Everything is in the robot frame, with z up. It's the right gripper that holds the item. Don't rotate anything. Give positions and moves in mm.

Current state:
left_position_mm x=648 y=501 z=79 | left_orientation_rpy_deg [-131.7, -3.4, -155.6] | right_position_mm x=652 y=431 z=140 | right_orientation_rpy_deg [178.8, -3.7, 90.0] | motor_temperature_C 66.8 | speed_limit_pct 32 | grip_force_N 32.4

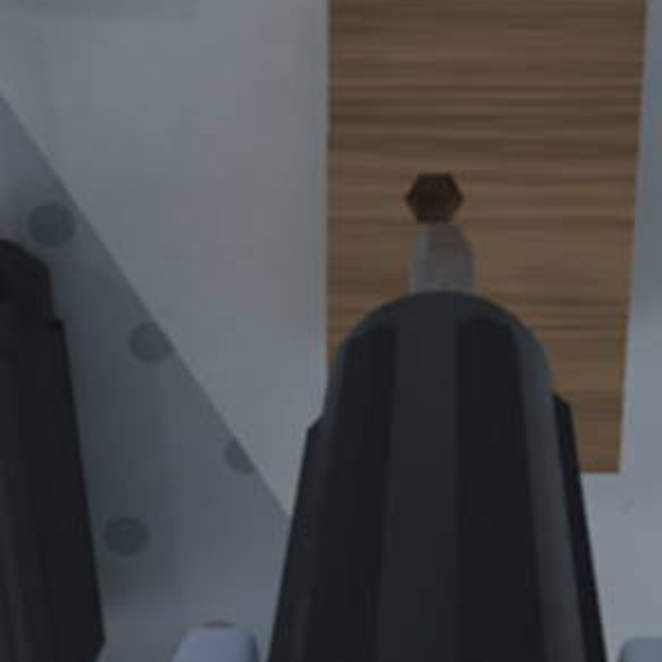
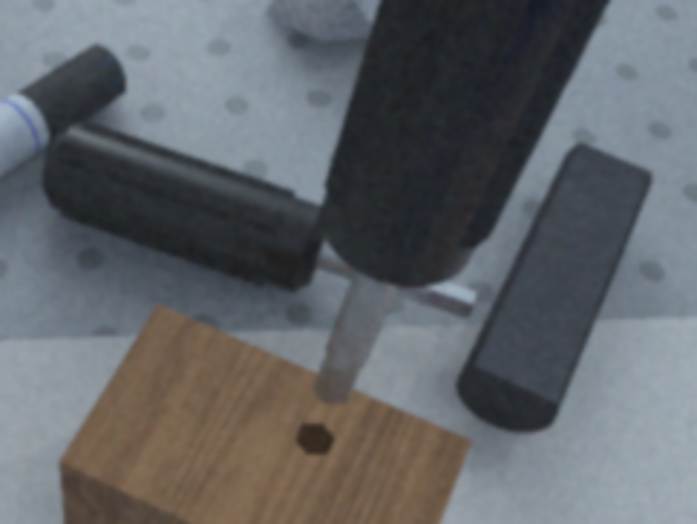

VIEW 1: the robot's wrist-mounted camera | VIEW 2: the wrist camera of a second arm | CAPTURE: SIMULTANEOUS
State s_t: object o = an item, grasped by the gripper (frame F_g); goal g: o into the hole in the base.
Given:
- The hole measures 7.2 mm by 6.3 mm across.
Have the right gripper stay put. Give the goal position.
x=652 y=431 z=140
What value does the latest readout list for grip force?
32.4 N
